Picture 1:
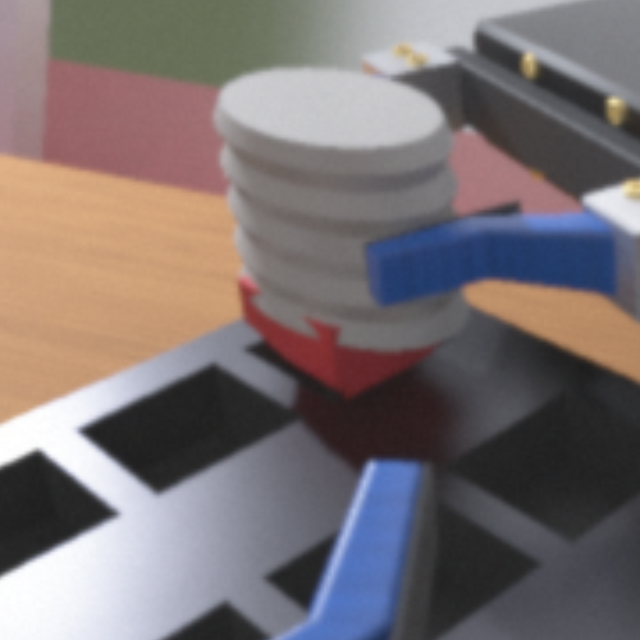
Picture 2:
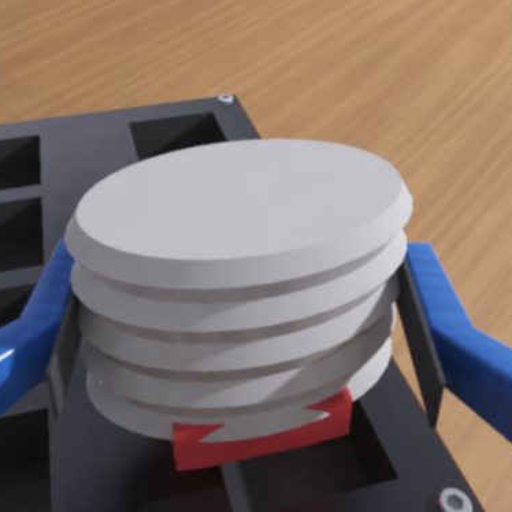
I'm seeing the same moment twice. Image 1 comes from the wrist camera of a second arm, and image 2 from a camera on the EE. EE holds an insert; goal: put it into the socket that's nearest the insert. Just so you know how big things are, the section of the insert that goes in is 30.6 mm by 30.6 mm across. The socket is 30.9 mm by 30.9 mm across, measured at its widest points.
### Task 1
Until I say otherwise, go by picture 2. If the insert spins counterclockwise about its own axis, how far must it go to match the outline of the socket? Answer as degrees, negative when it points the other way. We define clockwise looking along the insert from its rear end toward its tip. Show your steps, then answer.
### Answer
Across its tip, its midline runs from (193, 421) to (288, 402)
Matched to the socket, that would run from (193, 422) to (288, 401)
So it's rolled about 1° clockwise
=> 1

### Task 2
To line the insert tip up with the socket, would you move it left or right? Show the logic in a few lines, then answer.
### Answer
Tip at (241, 411), socket at (289, 423)
Gap along the axis ≈ 1.6 mm
Pushed straight in, it lands at (241, 417)
Its miss has a component of 48.2 px left
Scale that way ≈ 5.08 px/mm
Offset = 48.2 / 5.08 = 9.5 mm
=> Right

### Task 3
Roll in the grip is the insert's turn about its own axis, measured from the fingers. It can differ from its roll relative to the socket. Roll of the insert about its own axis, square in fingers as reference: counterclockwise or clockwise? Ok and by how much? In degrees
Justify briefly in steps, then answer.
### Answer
Across its tip, its midline runs from (193, 421) to (288, 402)
Square in the fingers, that would run from (192, 410) to (291, 412)
So it's rolled about 15° counterclockwise
=> 15° counterclockwise

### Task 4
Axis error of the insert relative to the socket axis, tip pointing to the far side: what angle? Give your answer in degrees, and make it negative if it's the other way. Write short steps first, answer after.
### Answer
Tip at (241, 411)
50 mm back along its center line: (243, 207)
If it were straight, that would be at (243, 207)
The difference has a component of 0.0 px to the far side
At about 3.73 px/mm, that's 0.0 / 3.73 = 0.0 mm
Its rear end leans asin(0.0 / 50) = 0° that way
=> 0
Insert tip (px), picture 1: (359, 358)
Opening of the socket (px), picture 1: (347, 343)
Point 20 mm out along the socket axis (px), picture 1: (336, 255)
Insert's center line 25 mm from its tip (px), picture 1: (345, 244)
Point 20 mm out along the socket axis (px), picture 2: (293, 351)
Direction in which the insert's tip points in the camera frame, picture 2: [0.02, 0.89, 0.46]
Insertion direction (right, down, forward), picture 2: [0.02, 0.89, 0.46]
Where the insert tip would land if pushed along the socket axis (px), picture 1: (360, 365)

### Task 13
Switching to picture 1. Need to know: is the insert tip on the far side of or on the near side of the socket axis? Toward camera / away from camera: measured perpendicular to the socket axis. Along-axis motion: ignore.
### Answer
Near side

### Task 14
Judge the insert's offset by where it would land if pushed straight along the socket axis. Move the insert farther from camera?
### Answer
Yes
